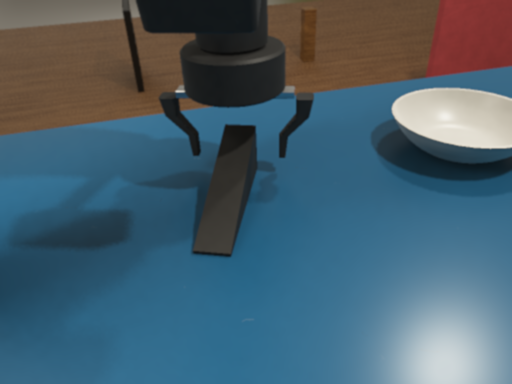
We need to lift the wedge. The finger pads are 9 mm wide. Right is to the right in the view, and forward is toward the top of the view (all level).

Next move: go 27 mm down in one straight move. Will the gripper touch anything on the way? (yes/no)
yes
